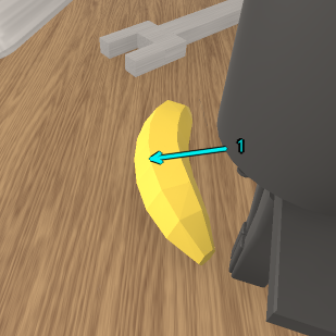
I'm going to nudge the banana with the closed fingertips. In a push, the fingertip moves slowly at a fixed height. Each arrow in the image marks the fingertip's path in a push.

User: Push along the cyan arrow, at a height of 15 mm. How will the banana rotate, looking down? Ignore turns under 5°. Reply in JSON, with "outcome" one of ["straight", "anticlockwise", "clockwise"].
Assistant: {"outcome": "anticlockwise"}
